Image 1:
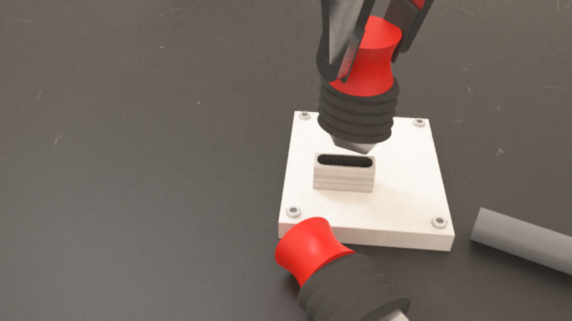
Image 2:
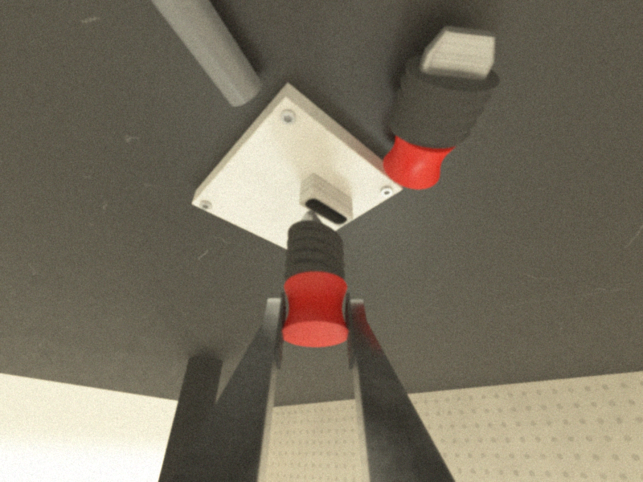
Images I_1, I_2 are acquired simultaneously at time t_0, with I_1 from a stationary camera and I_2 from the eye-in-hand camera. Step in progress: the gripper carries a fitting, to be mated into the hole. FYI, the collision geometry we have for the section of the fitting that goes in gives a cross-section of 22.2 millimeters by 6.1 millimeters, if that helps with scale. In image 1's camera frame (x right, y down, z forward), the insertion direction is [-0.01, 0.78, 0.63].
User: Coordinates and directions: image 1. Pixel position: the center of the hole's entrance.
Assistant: [344, 160]
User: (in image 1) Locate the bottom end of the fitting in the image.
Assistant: [351, 147]
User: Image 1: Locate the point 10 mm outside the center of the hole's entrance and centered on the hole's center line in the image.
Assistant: [346, 142]
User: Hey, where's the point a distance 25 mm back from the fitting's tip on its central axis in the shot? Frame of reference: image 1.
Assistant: [357, 99]
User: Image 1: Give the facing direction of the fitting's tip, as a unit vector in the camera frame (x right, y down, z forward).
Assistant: [-0.02, 0.75, 0.66]
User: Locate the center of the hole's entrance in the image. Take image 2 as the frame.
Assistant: [326, 212]
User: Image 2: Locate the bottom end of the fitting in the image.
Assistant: [316, 220]
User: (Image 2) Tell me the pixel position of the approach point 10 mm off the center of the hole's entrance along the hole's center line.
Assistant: [326, 229]
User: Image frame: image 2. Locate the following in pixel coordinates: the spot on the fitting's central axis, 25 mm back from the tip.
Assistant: [315, 266]
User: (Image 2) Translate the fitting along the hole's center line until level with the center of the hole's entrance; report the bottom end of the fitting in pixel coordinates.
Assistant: [316, 214]
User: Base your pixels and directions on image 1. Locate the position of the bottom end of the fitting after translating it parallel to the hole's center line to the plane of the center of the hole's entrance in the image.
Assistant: [350, 154]
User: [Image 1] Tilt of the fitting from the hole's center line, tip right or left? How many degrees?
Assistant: 0.5° left
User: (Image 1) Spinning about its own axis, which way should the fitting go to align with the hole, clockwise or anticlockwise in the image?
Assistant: It should go anticlockwise.
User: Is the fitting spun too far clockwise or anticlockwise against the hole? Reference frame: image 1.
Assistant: clockwise
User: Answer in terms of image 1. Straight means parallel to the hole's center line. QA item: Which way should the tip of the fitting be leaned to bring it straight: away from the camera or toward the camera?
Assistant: The tip should be leaned 2.8° toward the camera.
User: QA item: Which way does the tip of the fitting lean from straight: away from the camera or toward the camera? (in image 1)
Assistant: The tip leans 2.8° away from the camera.
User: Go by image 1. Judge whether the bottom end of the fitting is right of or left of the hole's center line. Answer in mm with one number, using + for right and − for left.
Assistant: 2.0
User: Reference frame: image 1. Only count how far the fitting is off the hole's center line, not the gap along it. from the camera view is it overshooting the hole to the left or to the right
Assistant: to the right
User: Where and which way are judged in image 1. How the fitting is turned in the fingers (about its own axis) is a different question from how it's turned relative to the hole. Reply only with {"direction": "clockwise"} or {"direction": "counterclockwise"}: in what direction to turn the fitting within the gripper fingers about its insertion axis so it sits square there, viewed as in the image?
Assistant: {"direction": "clockwise"}
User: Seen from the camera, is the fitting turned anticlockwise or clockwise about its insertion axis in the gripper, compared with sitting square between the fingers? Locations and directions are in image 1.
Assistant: Anticlockwise
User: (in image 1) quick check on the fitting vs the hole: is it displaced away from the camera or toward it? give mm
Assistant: away from the camera, 4.6 mm
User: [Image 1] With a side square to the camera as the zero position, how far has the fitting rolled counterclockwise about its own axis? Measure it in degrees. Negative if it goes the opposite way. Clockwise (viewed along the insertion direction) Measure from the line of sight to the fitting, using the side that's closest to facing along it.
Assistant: -15.3
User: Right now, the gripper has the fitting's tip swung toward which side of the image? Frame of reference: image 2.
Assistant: Left
